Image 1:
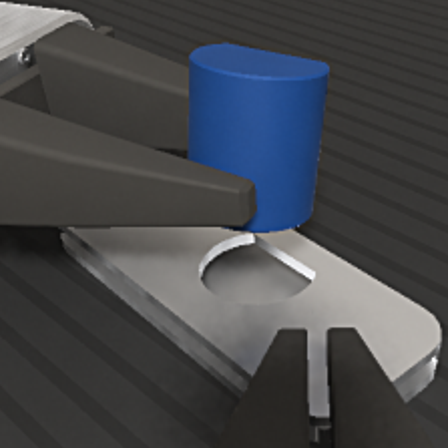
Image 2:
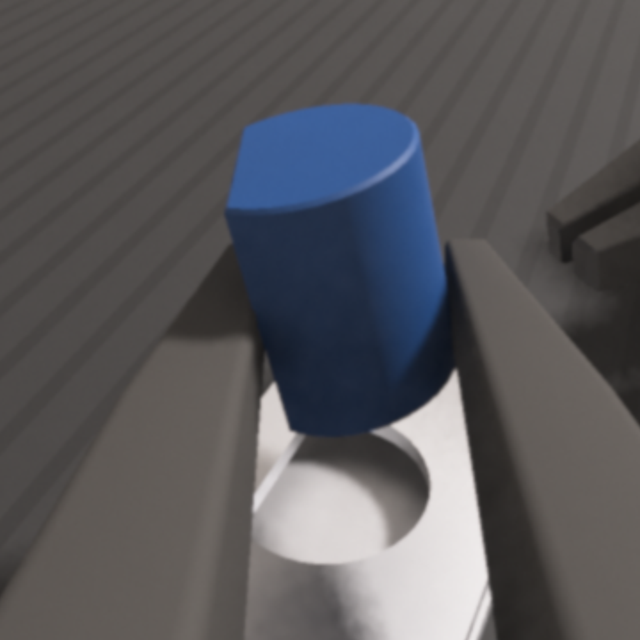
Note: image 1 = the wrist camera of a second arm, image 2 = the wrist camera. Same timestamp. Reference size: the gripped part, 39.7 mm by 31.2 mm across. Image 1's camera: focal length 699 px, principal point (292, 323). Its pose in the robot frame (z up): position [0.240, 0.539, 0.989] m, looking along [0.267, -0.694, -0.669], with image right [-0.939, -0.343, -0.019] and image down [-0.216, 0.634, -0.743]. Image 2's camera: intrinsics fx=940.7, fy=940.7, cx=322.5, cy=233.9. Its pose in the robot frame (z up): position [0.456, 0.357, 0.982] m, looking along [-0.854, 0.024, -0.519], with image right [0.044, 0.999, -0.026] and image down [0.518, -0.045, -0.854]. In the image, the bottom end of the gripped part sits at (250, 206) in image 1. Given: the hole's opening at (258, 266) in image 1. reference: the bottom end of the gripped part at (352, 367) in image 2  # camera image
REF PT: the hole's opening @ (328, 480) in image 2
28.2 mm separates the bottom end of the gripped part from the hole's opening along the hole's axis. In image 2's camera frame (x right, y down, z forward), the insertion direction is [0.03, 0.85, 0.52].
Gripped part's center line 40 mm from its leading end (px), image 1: (259, 76)
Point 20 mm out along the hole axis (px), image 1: (255, 218)
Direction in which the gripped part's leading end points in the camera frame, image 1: [-0.09, 0.83, 0.54]
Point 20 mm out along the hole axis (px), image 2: (326, 405)
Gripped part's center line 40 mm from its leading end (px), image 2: (305, 177)
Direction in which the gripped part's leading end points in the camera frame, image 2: [0.21, 0.86, 0.47]
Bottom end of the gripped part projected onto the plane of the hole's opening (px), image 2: (354, 475)
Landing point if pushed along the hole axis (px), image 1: (255, 276)
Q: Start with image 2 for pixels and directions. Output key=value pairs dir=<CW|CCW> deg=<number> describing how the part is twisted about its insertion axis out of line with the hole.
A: dir=CCW deg=24
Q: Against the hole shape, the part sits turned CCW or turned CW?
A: CCW
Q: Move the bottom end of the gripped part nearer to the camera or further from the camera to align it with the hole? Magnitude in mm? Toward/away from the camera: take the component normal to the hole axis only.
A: Nearer, 1 mm
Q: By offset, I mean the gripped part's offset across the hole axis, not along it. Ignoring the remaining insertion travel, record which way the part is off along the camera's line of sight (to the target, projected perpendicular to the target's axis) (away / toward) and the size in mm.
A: Away, 1 mm
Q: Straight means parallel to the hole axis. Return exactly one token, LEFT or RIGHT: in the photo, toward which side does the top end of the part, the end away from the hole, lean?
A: LEFT
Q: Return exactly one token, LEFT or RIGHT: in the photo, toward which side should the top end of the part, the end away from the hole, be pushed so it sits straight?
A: RIGHT
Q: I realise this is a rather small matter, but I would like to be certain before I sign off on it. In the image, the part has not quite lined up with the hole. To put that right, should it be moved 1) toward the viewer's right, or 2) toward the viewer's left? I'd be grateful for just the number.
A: 2
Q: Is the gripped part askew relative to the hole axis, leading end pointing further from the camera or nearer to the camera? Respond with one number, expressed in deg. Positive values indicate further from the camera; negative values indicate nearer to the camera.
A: -3
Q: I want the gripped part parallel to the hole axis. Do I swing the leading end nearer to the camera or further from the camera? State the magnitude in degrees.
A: Further, 3°
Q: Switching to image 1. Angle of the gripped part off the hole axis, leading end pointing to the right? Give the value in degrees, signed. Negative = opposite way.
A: -7
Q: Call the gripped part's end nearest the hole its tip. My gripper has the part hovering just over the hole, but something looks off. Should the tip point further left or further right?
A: Further right.
